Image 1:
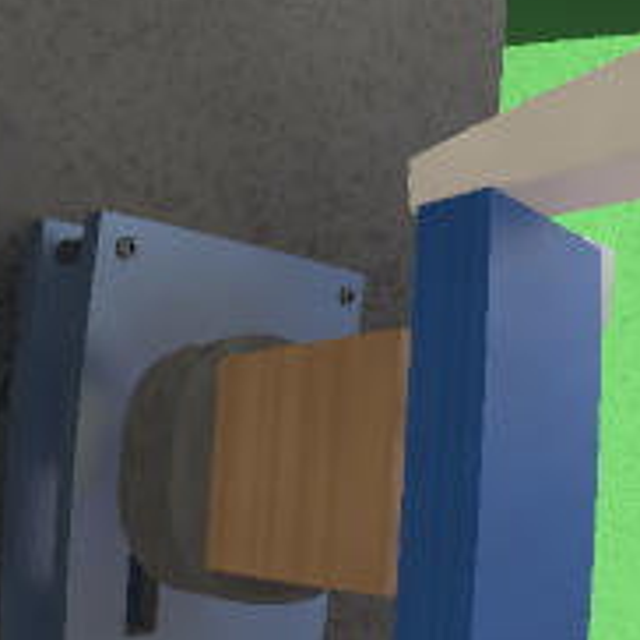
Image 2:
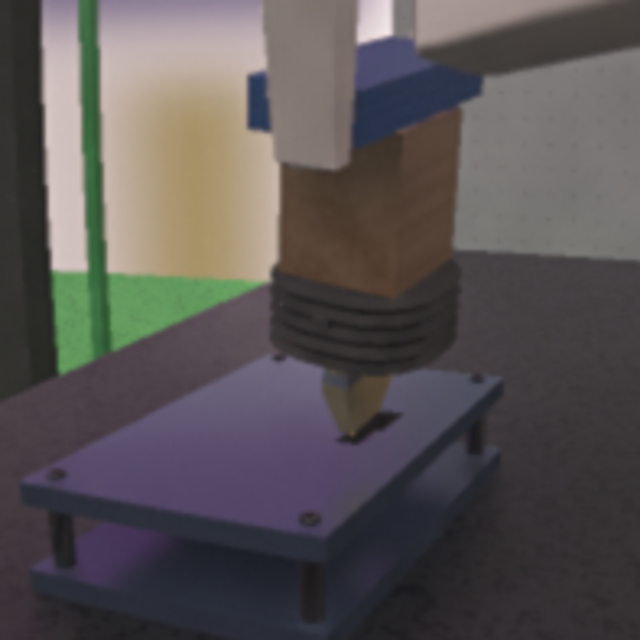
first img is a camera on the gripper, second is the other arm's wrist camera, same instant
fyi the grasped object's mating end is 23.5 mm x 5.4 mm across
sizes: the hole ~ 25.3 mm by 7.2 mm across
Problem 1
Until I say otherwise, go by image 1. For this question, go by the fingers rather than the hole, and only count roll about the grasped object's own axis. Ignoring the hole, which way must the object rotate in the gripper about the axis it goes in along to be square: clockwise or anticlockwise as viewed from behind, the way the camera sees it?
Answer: anticlockwise
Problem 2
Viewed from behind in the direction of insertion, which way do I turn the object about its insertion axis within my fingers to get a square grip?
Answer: Anticlockwise
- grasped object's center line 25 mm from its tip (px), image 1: [245, 470]
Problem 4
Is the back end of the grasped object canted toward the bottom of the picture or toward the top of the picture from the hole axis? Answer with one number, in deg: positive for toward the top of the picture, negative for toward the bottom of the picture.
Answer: 7
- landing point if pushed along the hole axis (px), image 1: [127, 463]
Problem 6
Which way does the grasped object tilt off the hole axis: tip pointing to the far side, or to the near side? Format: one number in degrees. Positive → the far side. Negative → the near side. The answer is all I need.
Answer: 9
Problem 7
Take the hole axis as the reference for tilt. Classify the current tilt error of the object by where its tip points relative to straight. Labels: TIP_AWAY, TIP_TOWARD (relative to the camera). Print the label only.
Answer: TIP_AWAY
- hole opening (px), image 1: [144, 567]
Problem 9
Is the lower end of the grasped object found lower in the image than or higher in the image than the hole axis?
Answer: higher
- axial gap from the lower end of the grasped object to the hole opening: 8 mm
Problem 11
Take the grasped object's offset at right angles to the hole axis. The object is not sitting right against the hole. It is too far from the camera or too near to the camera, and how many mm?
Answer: Too near to the camera, by 11 mm.
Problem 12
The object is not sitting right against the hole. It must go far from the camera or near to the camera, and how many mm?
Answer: Far from the camera, by 11 mm.
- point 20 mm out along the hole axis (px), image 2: [370, 340]
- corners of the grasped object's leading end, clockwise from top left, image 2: [338, 430], [368, 405], [380, 409], [351, 434]
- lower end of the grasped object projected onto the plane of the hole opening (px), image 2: [360, 456]
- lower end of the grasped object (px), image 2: [360, 419]
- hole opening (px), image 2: [370, 426]
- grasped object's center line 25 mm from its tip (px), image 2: [365, 308]
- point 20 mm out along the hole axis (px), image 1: [217, 597]
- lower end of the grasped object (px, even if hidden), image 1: [155, 470]
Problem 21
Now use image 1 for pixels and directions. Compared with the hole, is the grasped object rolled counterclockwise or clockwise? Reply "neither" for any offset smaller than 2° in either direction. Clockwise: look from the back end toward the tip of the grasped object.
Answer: clockwise
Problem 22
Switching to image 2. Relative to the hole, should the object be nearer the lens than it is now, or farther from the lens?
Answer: Farther
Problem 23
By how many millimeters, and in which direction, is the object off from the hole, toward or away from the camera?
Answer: 20 mm toward the camera
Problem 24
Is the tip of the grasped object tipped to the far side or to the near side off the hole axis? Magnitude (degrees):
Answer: far side, 11°
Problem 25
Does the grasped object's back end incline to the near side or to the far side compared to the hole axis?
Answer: near side
